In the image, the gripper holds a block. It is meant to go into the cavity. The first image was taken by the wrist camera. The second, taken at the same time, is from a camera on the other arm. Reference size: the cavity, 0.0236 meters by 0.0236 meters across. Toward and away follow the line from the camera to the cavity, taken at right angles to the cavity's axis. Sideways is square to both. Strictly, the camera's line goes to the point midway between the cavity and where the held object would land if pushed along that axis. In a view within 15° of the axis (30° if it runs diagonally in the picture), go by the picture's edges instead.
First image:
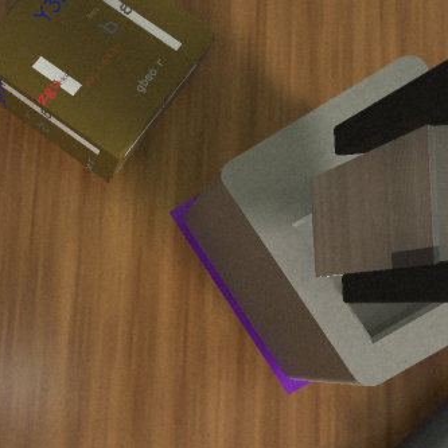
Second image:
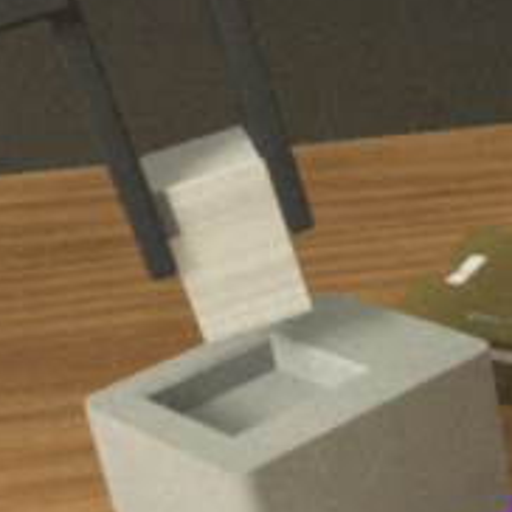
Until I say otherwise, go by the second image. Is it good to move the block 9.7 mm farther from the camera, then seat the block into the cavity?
Not yet. That move goes the wrong way. Tilt the block's back end 6 deg right and 3 deg farther from the camera, pivoting on its tip. Roll it 26 deg counterclockwise, as seen from its back end. Shift the block 9.7 mm closer to the camera. Then push it straight in.
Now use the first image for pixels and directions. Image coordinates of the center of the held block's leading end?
[361, 224]
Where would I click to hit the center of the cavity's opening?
[394, 246]
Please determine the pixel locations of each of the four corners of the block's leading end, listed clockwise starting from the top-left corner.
[308, 179], [410, 170], [414, 269], [314, 277]
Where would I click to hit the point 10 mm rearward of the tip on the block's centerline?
[408, 212]
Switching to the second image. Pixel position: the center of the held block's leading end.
[251, 308]
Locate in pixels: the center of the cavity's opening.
[252, 381]
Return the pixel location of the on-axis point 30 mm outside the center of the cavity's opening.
[208, 188]
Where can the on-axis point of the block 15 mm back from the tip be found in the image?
[219, 219]
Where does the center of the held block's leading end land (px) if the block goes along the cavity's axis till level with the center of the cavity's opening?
[261, 353]
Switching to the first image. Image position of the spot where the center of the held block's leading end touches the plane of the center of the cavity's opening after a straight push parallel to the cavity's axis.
[336, 235]
